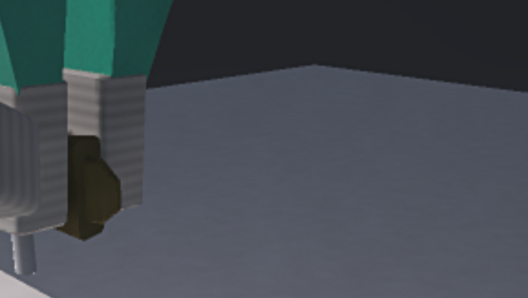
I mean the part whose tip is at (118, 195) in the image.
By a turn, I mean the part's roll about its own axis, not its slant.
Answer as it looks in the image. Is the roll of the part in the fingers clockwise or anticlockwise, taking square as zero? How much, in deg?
anticlockwise, 6.3°
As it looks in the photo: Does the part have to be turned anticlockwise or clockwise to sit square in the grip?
clockwise
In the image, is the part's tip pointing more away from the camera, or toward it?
toward
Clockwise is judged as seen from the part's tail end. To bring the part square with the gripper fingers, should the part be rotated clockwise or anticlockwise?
anticlockwise
